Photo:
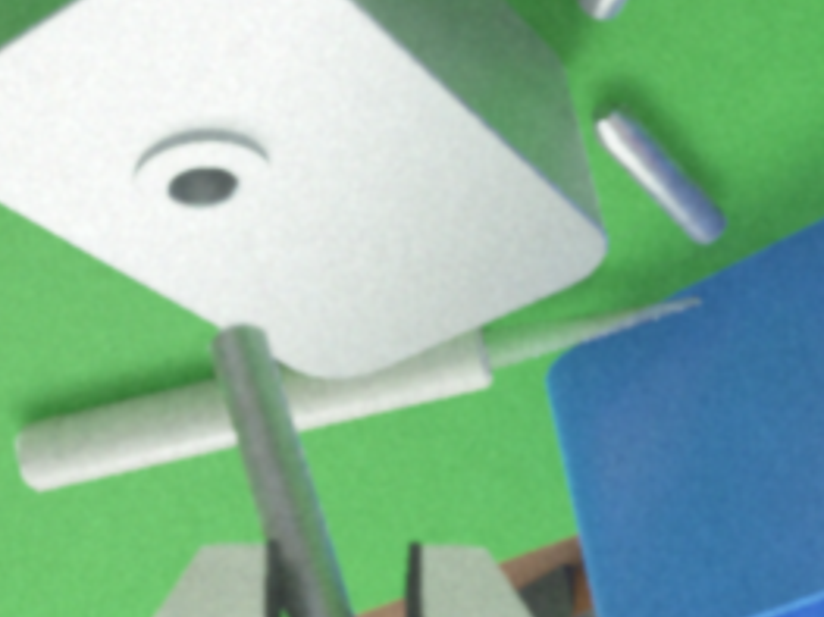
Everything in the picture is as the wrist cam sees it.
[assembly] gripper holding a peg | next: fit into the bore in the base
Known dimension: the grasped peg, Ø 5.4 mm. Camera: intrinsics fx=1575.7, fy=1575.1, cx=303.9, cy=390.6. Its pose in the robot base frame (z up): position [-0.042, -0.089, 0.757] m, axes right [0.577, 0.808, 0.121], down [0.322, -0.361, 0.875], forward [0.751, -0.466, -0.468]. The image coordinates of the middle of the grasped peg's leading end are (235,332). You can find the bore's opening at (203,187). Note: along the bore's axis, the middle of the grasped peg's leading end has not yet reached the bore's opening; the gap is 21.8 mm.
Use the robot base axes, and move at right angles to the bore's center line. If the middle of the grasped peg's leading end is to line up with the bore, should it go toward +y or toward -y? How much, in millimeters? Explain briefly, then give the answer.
Move to the right ≈ -1.4 mm, along [0.57, 0.82, 0.00]
Move away from the viewer ≈ 8.3 mm, along [0.82, -0.57, 0.00]
y: -1.4 × 0.82 + 8.3 × -0.57 = -5.9 mm
Answer: -y, 5.9 mm

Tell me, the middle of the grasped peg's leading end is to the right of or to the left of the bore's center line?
right

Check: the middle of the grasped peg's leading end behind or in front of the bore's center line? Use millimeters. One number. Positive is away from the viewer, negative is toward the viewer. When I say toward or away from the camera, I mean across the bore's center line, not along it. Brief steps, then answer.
Tip at (235,332), bore at (203,187)
Gap along the axis ≈ 21.8 mm
Pushed straight in, it lands at (212,135)
Its miss has a component of 50.9 px toward the viewer
Scale that way ≈ 6.16 px/mm
Offset = 50.9 / 6.16 = 8.3 mm
Answer: -8.3

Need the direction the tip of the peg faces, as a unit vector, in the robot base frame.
[-0.09, -0.12, -0.99]

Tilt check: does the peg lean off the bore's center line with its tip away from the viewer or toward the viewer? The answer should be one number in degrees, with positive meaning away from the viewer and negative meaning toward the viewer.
0

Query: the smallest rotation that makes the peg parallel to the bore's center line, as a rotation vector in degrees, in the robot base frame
[7, -5, 0]

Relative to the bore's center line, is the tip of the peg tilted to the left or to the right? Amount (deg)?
left, 9°

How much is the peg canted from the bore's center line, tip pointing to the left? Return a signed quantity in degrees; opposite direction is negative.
9

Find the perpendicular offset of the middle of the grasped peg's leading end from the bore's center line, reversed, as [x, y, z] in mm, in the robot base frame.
[6.0, -5.9, 0.0]

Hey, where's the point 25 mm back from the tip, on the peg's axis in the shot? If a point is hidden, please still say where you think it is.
(311,586)

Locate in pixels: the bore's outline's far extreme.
(205,208)

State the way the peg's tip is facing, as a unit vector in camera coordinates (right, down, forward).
[-0.27, -0.85, 0.46]

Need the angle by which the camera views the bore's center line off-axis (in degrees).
54°

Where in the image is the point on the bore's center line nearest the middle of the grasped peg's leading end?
(224,378)
